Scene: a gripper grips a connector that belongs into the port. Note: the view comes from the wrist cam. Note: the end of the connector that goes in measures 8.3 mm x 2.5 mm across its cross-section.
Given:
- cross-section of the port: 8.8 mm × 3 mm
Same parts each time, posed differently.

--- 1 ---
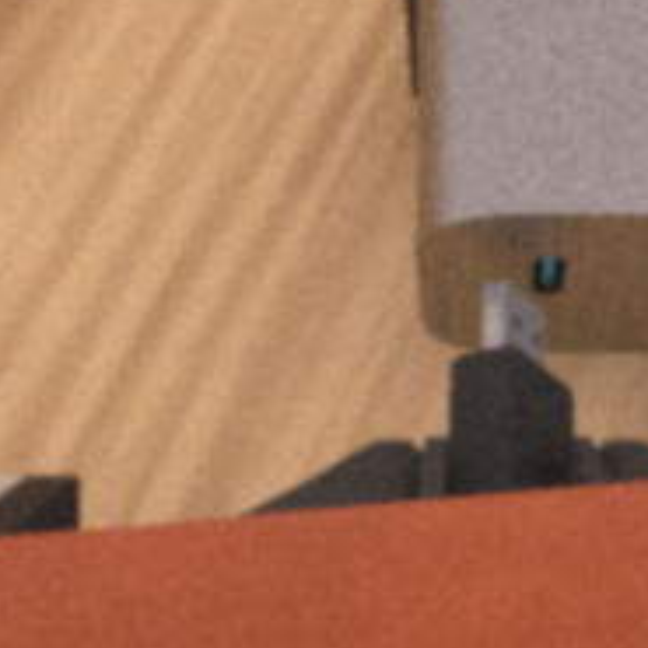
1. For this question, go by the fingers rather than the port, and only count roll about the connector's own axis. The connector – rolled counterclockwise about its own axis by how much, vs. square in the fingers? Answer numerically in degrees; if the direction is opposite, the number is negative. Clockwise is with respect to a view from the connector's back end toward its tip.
31.1
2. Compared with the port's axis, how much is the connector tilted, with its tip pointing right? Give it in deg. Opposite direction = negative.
1.4
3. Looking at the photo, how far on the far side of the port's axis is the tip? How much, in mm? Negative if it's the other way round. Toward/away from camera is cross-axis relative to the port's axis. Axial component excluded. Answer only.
-1.7
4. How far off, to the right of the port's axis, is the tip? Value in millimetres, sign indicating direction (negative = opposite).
-3.0
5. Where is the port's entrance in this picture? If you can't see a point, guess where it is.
(548, 276)

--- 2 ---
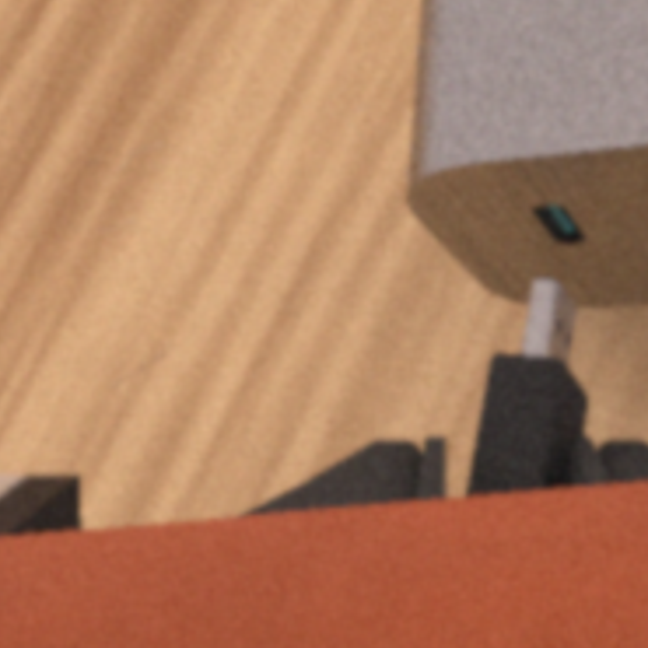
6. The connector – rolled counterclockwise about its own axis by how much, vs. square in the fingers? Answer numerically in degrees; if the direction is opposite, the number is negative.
15.9
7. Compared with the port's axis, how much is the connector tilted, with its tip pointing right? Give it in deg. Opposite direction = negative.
7.3
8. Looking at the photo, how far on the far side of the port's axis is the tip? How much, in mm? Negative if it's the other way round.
-0.1
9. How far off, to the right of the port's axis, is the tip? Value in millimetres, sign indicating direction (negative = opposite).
-0.1
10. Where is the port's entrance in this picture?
(559, 225)

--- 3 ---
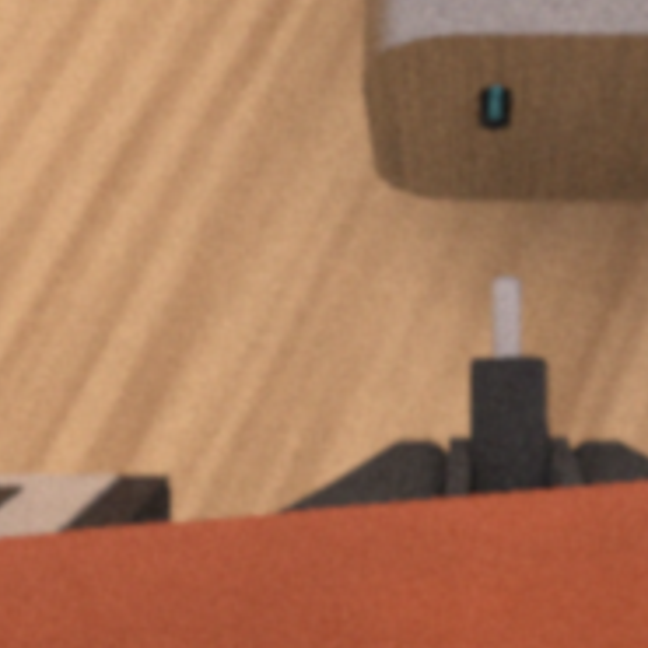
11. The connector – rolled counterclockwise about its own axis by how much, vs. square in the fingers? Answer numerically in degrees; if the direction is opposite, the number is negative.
0.0
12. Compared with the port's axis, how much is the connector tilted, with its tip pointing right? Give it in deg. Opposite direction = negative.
-0.2
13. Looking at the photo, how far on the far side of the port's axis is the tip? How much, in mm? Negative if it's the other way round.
-1.6
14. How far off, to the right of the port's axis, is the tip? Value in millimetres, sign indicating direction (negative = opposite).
0.7
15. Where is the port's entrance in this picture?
(495, 108)

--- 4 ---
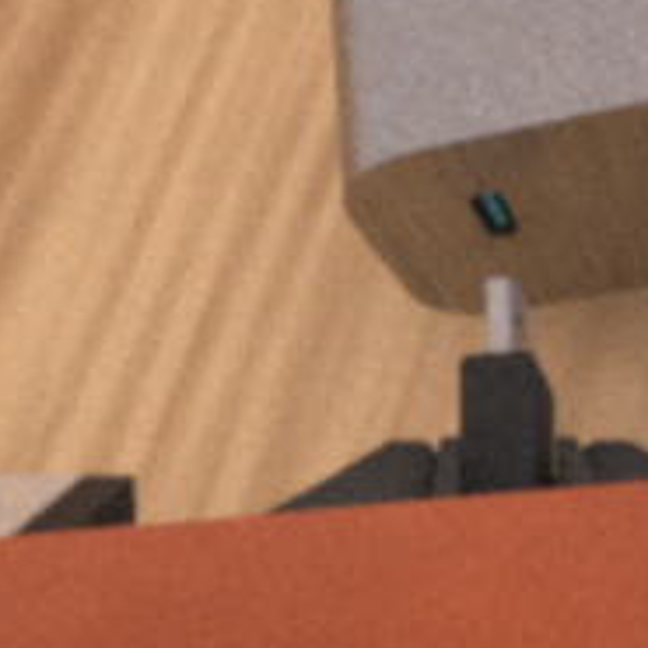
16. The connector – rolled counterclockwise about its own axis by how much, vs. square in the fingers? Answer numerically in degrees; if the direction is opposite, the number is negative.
11.8
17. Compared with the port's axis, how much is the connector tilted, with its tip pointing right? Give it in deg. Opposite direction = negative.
5.1
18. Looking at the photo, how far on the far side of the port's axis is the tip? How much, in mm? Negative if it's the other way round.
1.7
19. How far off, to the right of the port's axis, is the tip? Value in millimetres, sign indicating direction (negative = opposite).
0.4
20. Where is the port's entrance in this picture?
(494, 215)

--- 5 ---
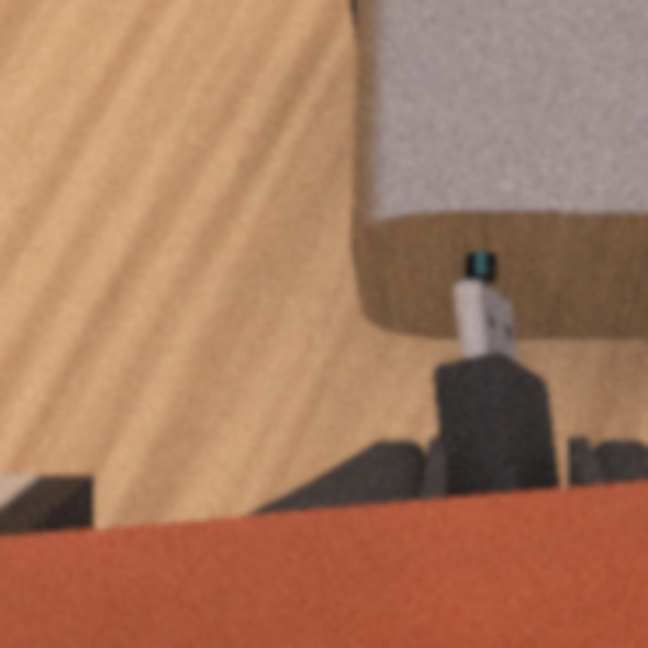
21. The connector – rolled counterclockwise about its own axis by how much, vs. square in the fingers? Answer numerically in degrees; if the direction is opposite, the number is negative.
24.2
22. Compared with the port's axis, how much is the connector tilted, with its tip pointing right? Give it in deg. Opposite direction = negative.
-5.8
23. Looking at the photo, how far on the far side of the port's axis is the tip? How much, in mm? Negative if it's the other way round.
-8.2
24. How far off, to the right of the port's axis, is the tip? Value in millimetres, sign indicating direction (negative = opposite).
0.1
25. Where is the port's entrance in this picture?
(480, 268)

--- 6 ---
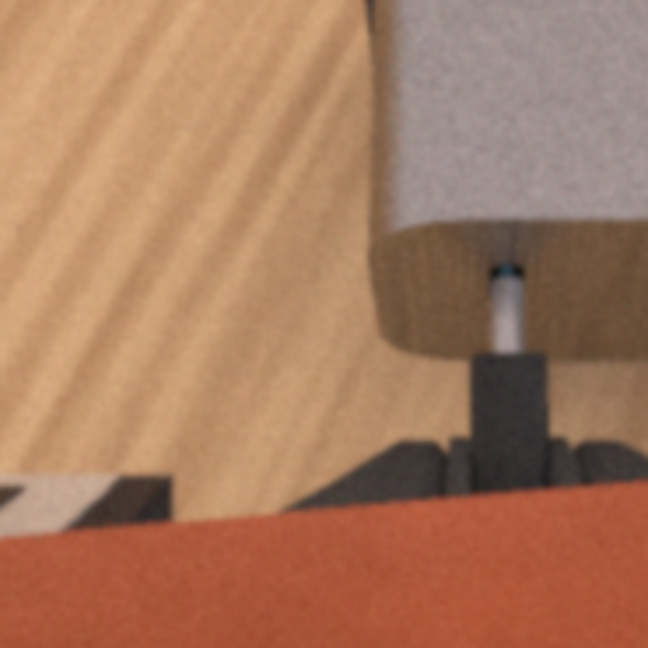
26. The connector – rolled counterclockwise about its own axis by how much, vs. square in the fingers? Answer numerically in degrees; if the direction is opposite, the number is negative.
0.0
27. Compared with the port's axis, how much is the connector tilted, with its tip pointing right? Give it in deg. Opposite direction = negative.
0.0
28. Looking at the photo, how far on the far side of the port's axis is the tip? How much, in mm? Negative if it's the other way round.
0.0
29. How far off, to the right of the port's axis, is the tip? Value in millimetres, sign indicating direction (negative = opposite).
0.0
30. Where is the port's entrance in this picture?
(506, 283)

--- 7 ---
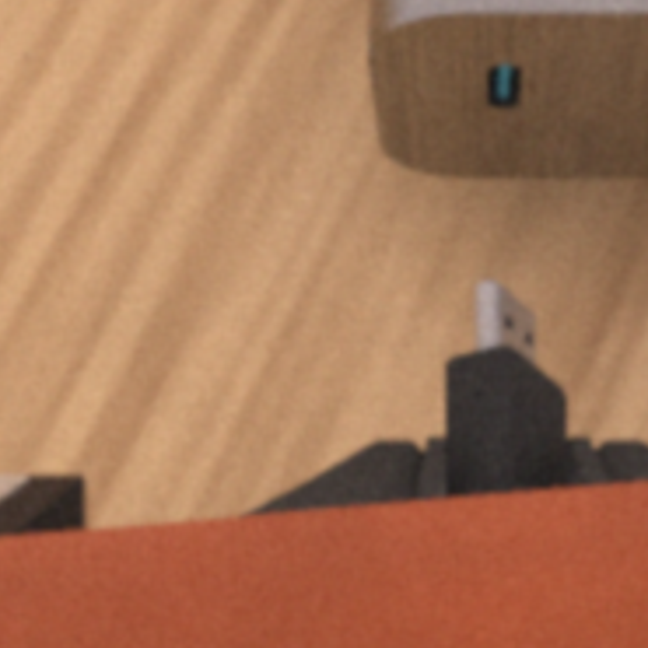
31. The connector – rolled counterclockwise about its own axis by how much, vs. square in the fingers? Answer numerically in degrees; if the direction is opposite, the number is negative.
29.6
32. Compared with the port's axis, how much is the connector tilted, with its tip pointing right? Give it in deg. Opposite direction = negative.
-0.6
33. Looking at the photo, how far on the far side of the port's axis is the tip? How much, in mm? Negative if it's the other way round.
4.8
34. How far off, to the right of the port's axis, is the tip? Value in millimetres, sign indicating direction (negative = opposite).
-0.1
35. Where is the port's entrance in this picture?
(504, 87)

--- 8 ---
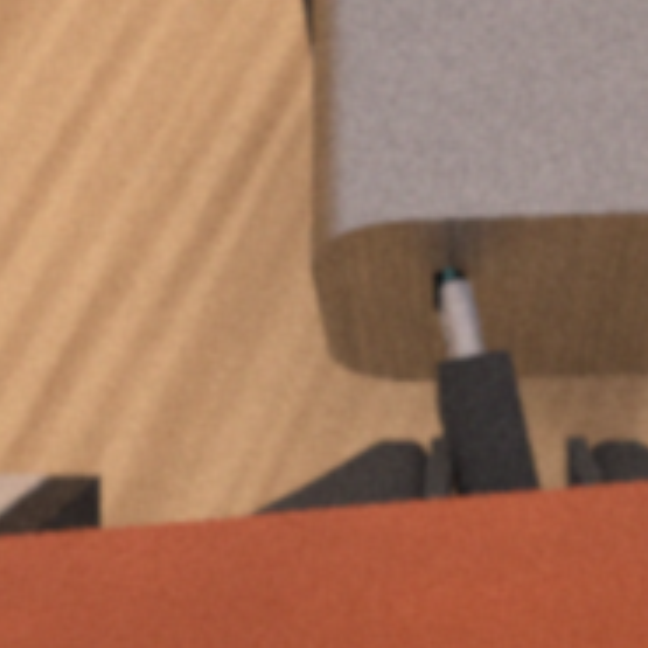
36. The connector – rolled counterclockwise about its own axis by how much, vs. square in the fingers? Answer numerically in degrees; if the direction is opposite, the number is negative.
-0.8
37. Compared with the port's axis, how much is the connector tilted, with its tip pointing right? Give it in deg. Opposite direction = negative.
-9.3
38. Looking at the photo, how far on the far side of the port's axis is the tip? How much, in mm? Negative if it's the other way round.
-2.3
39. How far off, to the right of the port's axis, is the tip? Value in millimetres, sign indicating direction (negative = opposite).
0.4
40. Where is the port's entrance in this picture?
(449, 291)
